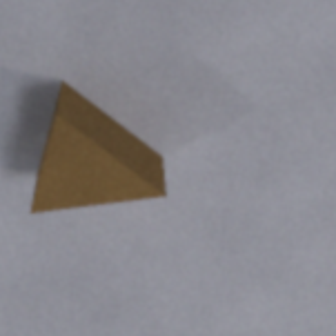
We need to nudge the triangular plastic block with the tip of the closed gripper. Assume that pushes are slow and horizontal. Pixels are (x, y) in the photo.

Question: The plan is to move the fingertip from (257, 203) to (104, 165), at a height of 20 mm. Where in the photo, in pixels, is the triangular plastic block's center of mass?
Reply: (86, 155)

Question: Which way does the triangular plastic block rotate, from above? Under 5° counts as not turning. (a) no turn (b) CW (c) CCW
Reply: a
